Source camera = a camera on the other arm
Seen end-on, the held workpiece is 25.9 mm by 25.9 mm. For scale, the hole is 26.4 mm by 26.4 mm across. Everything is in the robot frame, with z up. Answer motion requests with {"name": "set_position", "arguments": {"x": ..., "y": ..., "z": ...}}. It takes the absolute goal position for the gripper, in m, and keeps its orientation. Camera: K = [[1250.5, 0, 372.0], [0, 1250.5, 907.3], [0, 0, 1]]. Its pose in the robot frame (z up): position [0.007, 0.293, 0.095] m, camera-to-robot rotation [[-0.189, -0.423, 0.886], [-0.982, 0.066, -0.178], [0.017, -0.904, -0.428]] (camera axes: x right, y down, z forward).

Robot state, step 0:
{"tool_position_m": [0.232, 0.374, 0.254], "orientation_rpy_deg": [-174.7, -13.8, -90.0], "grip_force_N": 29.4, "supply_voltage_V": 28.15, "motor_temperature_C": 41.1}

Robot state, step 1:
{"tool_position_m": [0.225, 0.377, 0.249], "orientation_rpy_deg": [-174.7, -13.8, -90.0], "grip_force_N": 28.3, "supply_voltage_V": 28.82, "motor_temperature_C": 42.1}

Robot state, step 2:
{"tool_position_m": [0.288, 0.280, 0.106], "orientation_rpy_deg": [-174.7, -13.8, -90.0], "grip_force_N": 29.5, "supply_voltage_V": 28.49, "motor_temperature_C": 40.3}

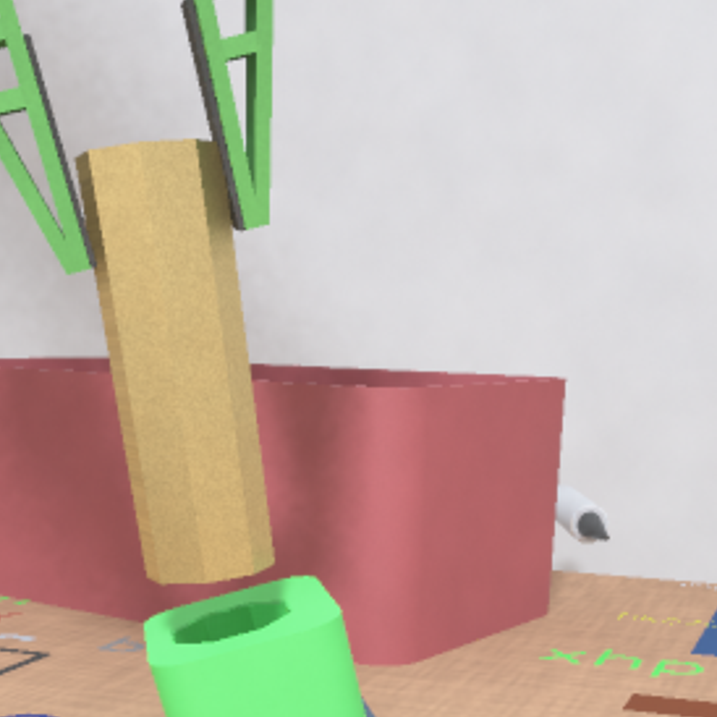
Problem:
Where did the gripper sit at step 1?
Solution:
[0.225, 0.377, 0.249]
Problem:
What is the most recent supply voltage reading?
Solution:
28.49 V
